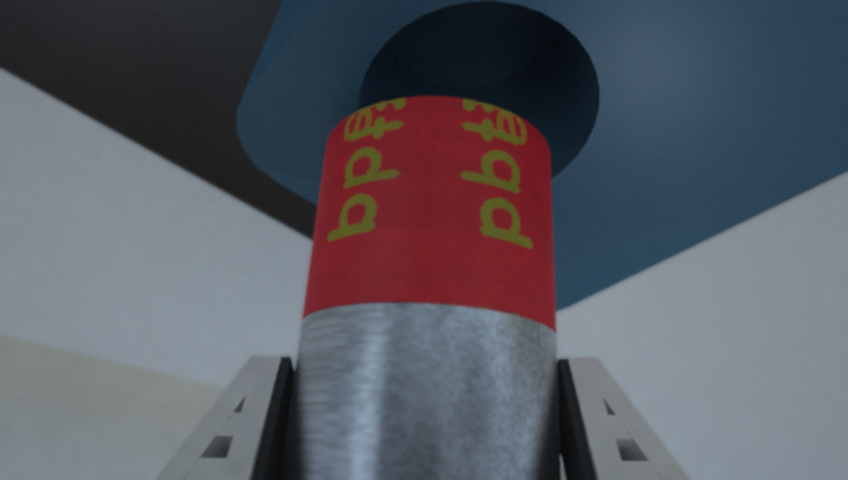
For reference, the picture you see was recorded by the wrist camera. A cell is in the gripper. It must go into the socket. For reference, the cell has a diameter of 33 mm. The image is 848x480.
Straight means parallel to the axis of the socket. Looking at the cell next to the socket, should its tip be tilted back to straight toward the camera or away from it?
Its tip should be tilted back away from the camera.
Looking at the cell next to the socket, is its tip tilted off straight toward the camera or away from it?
Its tip is tilted off toward the camera.
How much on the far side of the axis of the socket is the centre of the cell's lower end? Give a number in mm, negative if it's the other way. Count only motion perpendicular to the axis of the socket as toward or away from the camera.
3
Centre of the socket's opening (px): [477, 118]
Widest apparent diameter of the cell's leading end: 223 px
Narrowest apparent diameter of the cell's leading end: 113 px
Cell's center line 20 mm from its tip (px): [430, 290]
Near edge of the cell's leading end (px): [427, 93]
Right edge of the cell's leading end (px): [549, 163]
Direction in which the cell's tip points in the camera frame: [0.06, -0.93, 0.37]
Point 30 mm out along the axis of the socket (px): [488, 276]
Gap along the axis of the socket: 6 mm
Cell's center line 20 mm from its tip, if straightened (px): [436, 266]
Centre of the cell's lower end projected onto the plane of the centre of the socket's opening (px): [437, 138]
